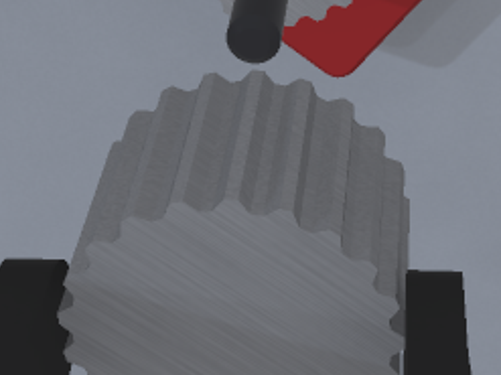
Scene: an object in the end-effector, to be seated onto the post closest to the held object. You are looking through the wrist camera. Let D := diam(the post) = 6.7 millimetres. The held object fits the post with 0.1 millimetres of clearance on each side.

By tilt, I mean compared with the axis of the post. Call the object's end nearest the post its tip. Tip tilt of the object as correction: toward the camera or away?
As correction, the tip should be tilted 2° away from the camera.

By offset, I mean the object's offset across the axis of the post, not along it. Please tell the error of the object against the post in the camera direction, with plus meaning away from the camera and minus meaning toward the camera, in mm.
+2.6 mm

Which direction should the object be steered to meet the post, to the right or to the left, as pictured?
It should be steered to the left.

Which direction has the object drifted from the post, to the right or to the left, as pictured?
It has drifted to the right.
